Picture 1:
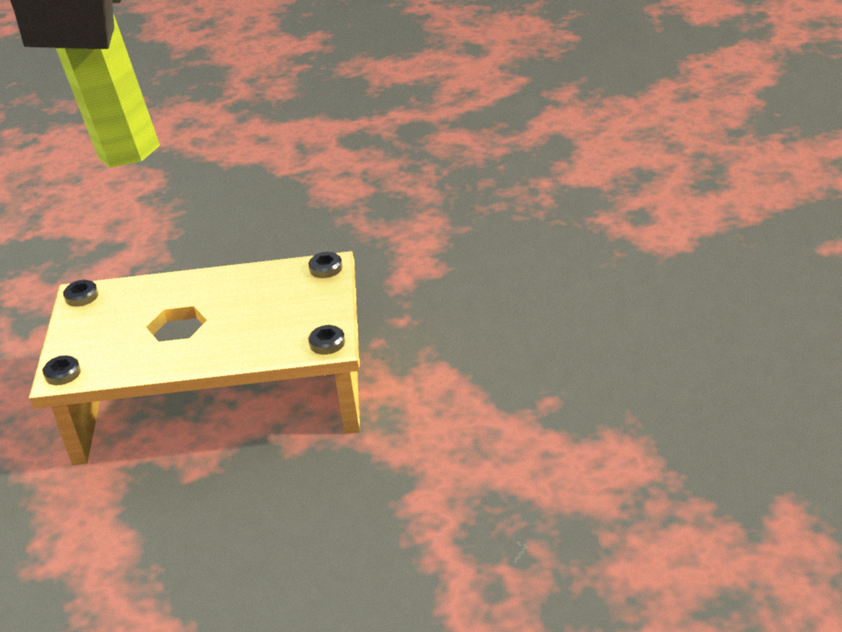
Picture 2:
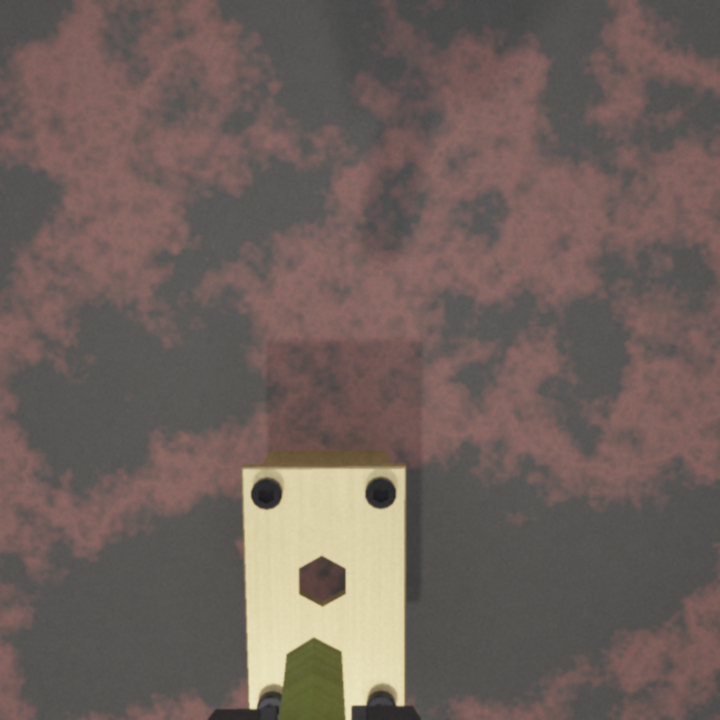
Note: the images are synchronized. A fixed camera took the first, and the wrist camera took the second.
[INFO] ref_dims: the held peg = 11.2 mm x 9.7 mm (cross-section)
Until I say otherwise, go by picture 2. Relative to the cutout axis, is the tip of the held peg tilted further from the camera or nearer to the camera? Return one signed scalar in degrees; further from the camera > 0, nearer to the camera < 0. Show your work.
If it were straight, the held peg would be seen about 29° from end-on
It's seen about 23° from end-on
Its back end leans 29 - 23 = 6° nearer to the camera, so its tip points further from the camera
So: 6

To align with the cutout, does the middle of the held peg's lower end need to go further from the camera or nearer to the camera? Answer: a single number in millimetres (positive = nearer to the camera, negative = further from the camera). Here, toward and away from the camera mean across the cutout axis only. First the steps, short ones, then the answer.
Picture 2: tip at (314, 668), cutout at (322, 581)
Picture 1: tip at (129, 152), cutout at (176, 323)
Let g be the gap along the axis, d the offset away from picture 2's camera, and s the offset to the right in picture 2
s ≈ 0.5 mm
In picture 2 it looks 14.7 mm out along the axis: 0.4 g + 0.92 d = 14.7
In picture 1 it looks 31.3 mm out along the axis: 0.81 g - 0.2 d + 0.54 s = 31.3
Solving: g = 38.2 mm, d = -0.6 mm
So: -0.6

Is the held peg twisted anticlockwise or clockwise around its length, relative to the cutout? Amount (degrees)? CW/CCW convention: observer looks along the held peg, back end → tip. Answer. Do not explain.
Anticlockwise, 1°

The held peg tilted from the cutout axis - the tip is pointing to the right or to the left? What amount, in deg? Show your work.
Tip at (314, 668)
10 mm back along its center line: (314, 694)
If it were straight, that would be at (310, 700)
The difference has a component of 2.3 px to the right
At about 6.16 px/mm, that's 2.3 / 6.16 = 0.4 mm
Its back end leans asin(0.4 / 10) = 2° that way, so its tip points to the left
So: Left, 2°
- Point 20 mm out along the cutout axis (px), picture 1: (153, 238)
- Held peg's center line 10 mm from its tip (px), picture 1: (110, 100)
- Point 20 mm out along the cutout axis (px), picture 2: (317, 623)
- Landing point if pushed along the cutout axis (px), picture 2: (324, 579)
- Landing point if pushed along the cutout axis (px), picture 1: (174, 322)
